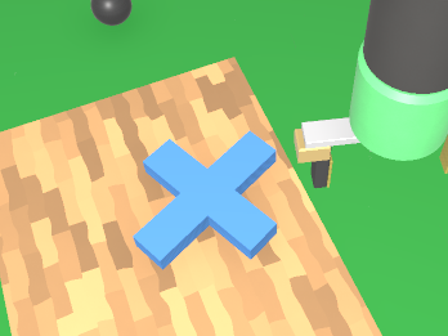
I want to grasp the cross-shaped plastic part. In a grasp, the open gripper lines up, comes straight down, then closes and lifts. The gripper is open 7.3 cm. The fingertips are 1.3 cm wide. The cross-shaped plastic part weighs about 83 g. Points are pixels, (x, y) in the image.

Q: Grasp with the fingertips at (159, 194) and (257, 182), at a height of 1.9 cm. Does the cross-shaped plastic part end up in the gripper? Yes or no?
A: No
